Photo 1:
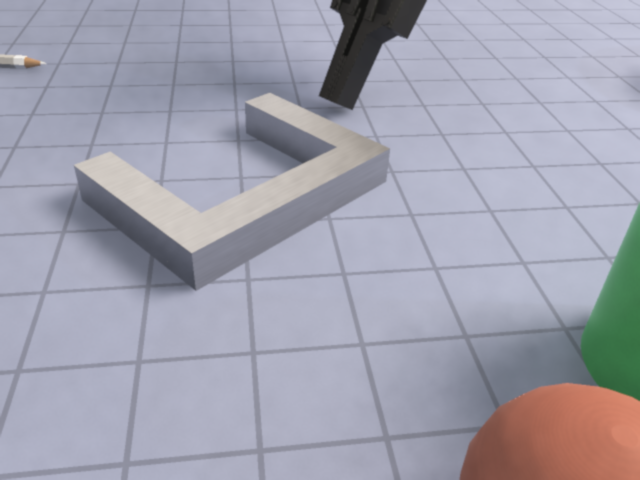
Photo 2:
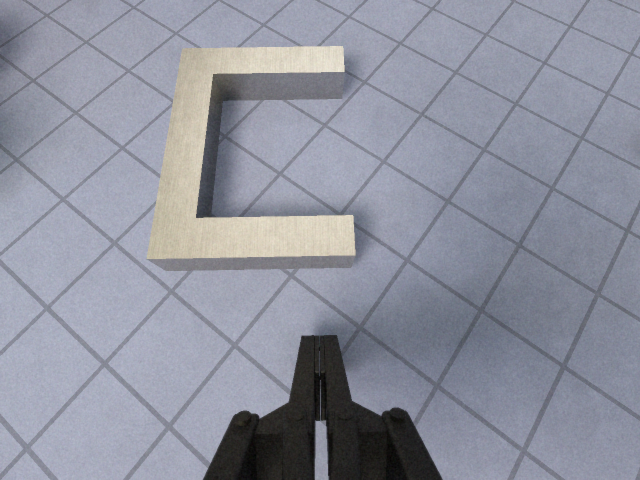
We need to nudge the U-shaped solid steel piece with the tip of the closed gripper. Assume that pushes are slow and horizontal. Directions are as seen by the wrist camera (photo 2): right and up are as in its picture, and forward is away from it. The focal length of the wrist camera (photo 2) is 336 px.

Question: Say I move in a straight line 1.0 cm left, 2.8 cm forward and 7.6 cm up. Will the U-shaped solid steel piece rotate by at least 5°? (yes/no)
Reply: yes

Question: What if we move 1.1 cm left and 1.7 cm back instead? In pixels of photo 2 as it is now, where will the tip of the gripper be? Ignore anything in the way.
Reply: [291, 369]

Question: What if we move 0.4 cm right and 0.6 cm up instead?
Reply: [327, 343]

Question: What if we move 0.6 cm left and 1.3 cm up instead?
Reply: [305, 328]

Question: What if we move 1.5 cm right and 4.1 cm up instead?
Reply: [350, 267]
